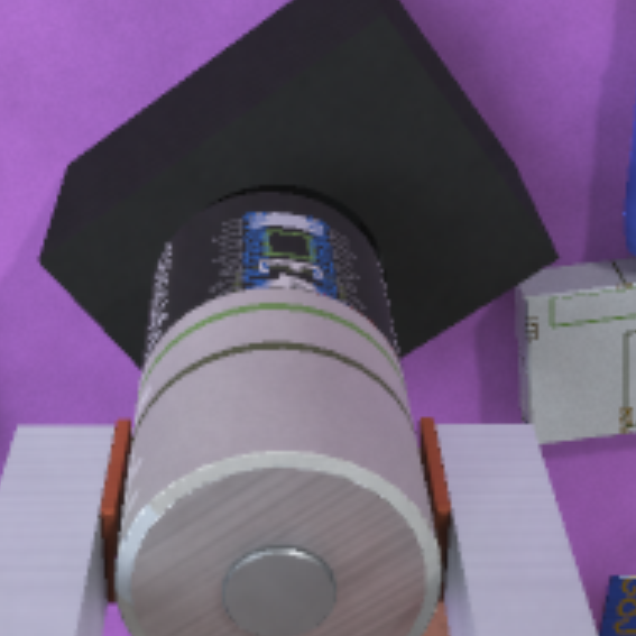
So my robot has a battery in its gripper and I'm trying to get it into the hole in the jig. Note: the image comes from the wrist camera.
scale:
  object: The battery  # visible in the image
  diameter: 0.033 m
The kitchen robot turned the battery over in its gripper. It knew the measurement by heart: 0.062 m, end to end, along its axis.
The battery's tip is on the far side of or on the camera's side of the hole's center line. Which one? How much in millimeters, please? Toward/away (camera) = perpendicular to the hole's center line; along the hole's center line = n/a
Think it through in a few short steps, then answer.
Tip at (268, 297), hole at (276, 284)
Gap along the axis ≈ 21.4 mm
Pushed straight in, it lands at (266, 232)
Its miss has a component of 52.8 px towards the camera
Scale that way ≈ 5.65 px/mm
Offset = 52.8 / 5.65 = 9.3 mm
Answer: Camera's side, 9.3 mm
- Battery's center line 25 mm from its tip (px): (272, 393)
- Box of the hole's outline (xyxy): [167, 184, 384, 376]
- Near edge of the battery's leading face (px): (263, 191)
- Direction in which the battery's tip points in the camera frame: [-0.04, -0.48, 0.88]
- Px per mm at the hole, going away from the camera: 5.5
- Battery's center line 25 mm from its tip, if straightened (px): (272, 393)
